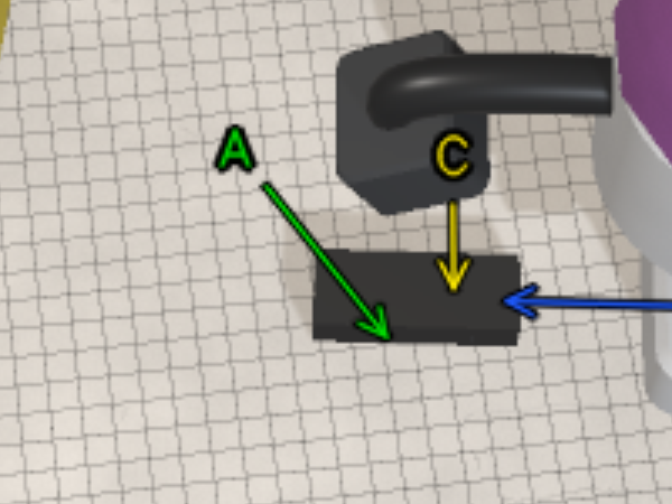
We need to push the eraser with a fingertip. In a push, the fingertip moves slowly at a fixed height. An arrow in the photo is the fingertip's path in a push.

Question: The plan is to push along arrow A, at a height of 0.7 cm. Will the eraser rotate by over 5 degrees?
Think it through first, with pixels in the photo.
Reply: The push goes from (266, 186) to (385, 335).
In the photo, it goes mostly down.
The center of mass is at (415, 297).
The push's line passes left of the center of mass.
Pushing down, left of the center of mass, turns it counterclockwise.
Answer: Yes.
